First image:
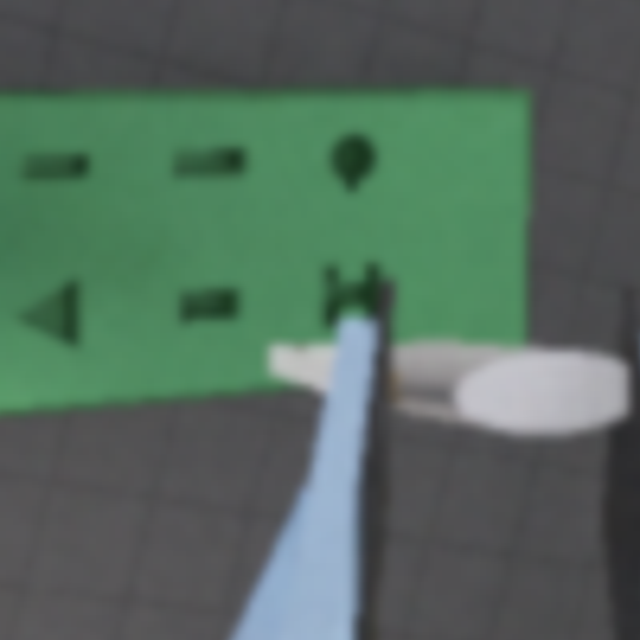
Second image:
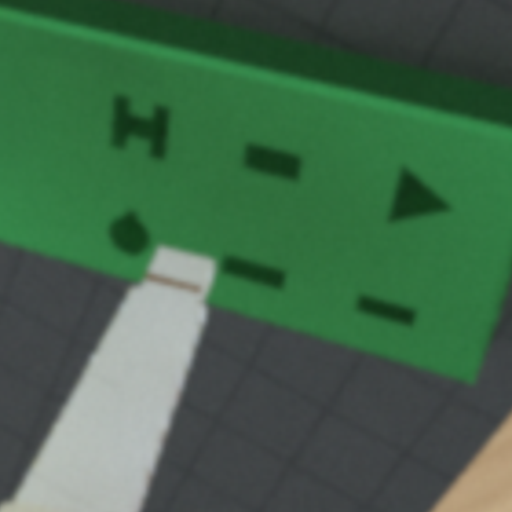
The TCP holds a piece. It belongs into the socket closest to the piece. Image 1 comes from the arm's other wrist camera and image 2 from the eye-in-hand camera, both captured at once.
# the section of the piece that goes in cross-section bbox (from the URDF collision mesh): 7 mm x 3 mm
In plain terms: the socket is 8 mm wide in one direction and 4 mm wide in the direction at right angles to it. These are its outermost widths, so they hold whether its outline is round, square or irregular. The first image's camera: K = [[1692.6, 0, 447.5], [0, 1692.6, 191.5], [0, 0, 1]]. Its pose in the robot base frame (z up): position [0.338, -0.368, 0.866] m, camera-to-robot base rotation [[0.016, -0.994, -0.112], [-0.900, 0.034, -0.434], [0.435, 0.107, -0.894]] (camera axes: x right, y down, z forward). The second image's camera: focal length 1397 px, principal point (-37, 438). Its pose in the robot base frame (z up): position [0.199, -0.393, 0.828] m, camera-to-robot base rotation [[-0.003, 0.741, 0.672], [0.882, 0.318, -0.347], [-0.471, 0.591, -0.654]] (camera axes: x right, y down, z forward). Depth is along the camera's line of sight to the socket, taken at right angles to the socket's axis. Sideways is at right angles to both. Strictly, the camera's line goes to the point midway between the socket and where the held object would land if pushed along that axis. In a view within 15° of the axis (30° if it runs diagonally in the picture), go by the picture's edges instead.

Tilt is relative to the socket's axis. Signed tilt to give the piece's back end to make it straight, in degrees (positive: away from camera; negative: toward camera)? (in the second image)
-7°

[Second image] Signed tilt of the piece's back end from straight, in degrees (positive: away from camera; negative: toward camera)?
+7°

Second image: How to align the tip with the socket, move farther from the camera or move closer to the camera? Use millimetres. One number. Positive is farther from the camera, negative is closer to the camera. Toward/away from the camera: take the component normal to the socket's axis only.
+0.7

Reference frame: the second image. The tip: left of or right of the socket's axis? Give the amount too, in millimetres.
1.5 mm left

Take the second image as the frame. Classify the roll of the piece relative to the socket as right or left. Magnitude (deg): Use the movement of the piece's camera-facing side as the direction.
1 degree right

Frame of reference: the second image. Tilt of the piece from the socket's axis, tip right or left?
Left

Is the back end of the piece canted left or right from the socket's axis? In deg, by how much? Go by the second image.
8 degrees right

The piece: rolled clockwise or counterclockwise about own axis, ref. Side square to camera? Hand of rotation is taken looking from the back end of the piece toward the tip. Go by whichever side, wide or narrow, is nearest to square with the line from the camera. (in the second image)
Counterclockwise
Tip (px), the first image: (301, 358)
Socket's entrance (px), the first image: (210, 304)
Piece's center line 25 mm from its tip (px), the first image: (368, 367)
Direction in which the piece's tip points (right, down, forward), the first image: [-0.35, 0.06, 0.94]
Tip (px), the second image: (186, 261)
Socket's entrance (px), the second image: (272, 162)
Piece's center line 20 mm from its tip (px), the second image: (135, 377)
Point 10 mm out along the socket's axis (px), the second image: (247, 196)
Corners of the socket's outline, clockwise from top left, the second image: (246, 141), (302, 156), (298, 182), (242, 167)
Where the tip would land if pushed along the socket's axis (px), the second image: (265, 152)
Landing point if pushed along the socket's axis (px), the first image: (218, 313)

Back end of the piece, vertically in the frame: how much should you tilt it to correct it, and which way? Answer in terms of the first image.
6°, down

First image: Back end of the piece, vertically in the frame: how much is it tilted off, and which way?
6°, up
